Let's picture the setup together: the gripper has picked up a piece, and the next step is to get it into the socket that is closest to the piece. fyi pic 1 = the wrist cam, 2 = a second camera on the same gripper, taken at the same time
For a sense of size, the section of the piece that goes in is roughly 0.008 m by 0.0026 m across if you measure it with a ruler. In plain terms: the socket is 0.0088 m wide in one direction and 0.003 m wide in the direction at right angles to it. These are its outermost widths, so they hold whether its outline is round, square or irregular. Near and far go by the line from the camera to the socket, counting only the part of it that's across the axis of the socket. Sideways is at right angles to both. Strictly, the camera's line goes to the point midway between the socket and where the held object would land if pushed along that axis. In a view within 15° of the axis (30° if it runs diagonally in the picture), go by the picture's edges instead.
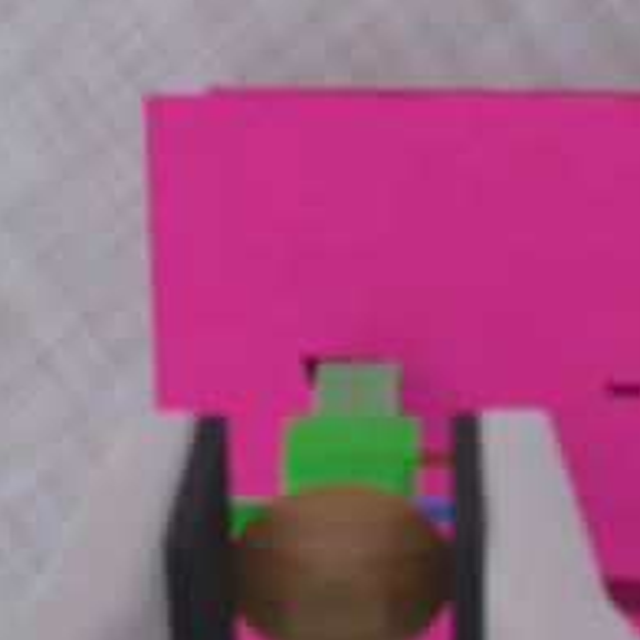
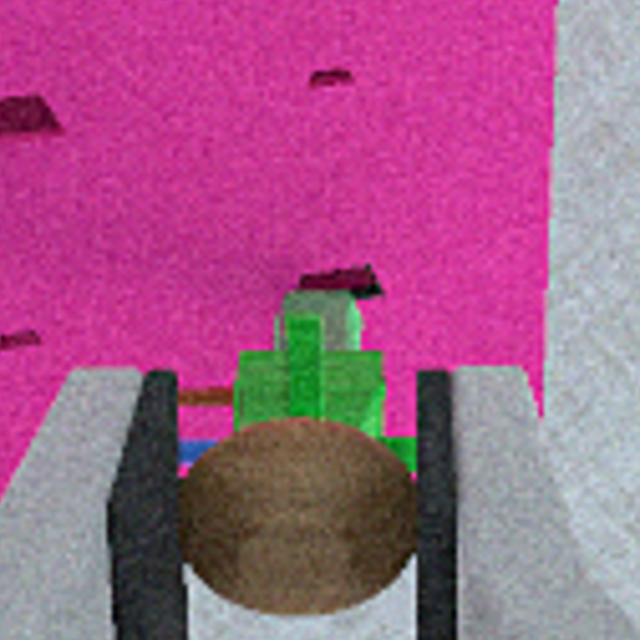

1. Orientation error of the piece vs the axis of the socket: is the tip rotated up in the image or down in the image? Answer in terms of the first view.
up
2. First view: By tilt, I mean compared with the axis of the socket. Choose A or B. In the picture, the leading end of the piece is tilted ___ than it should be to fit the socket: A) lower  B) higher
B
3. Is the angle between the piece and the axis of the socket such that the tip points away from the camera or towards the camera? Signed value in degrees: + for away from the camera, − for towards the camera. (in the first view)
10
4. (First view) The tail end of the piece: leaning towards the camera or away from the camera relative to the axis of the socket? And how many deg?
towards, 10 degrees
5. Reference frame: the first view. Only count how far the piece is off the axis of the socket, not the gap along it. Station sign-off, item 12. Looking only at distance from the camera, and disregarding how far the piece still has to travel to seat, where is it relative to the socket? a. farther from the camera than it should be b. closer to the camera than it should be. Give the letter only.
b
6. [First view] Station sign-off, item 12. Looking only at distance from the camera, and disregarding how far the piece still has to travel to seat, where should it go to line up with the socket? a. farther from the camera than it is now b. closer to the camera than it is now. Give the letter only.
a
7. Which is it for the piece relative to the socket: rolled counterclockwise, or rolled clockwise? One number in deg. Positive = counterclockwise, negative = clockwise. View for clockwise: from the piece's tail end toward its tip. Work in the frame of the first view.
-2
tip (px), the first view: (358, 373)
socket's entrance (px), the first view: (343, 375)
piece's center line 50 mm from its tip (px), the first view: (337, 614)
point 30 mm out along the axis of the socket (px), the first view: (224, 442)
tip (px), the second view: (318, 304)
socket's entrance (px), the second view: (336, 287)
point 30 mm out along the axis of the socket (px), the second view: (440, 464)
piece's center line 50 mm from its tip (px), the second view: (294, 561)
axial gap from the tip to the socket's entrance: 1.4 mm
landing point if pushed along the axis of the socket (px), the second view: (314, 297)
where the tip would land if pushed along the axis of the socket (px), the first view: (363, 370)
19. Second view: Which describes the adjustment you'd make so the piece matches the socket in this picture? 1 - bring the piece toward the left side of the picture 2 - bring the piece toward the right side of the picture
2
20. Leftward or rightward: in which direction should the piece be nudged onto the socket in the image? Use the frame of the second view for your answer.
Rightward
